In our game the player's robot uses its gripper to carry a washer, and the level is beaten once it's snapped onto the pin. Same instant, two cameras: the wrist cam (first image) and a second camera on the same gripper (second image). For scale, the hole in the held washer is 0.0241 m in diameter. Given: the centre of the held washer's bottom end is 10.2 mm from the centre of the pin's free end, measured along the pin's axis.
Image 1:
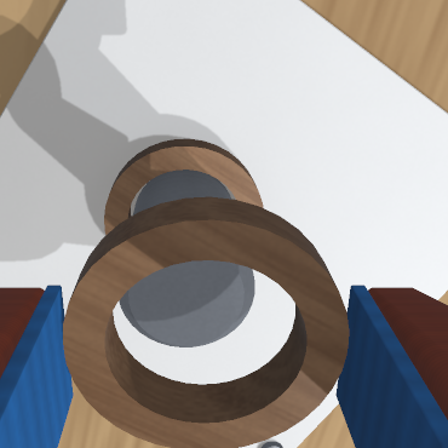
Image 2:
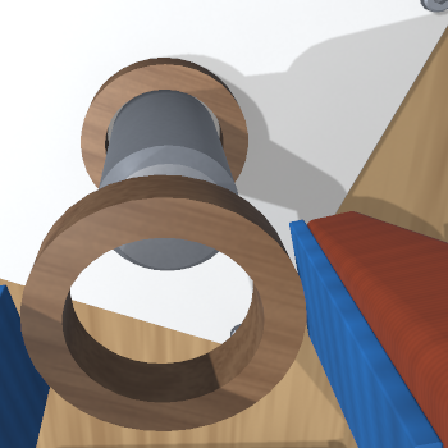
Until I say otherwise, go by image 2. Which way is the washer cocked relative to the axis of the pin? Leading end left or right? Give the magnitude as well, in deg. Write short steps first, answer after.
Leading end at [161, 291]
10 mm back along its center line: [164, 349]
If it were straight, that would be at [163, 353]
The difference has a component of 1.3 px right
At about 8.94 px/mm, that's 1.3 / 8.94 = 0.1 mm
Its rear end leans asin(0.1 / 10) = 1° that way, so its leading end points left
Answer: 1 degree left
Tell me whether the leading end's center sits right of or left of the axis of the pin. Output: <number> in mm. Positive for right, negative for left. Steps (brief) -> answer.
Leading end at [161, 291], pin at [167, 218]
Gap along the axis ≈ 10.2 mm
Pushed straight on, it lands at [160, 245]
Its miss has a component of 8.3 px left
Scale that way ≈ 6.63 px/mm
Offset = 8.3 / 6.63 = 1.3 mm
Answer: -1.3
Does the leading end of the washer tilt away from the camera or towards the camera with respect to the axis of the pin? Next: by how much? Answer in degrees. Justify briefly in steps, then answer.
Leading end at [161, 291]
10 mm back along its center line: [164, 349]
If it were straight, that would be at [163, 353]
The difference has a component of 3.2 px towards the camera
At about 6.77 px/mm, that's 3.2 / 6.77 = 0.5 mm
Its rear end leans asin(0.5 / 10) = 3° that way, so its leading end points away from the camera
Answer: 3 degrees away
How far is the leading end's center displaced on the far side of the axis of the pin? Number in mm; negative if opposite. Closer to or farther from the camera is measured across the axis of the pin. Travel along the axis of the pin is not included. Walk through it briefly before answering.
Image 2: leading end at [161, 291], pin at [167, 218]
Image 1: leading end at [204, 313], pin at [186, 297]
Let g be the gap along the axis, d the offset away from image 2's camera, and s the offset to the right in image 2
s ≈ -1.2 mm
In image 2 it looks 9.4 mm out along the axis: 0.53 g + 0.85 d + 0.01 s = 9.4
In image 1 it looks 2.1 mm out along the axis: 0.56 g - 0.81 d - 0.19 s = 2.1
Solving: g = 10.2 mm, d = 4.7 mm
Answer: +4.7
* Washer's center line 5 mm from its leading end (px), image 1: [205, 340]
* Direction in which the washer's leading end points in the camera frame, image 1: [0.00, -0.34, 0.94]
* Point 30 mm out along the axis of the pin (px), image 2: [177, 402]
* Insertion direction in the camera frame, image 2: [0.02, -0.36, 0.93]
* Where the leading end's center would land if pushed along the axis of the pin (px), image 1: [200, 272]
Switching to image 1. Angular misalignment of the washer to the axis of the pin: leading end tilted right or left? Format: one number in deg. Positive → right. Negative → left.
+1
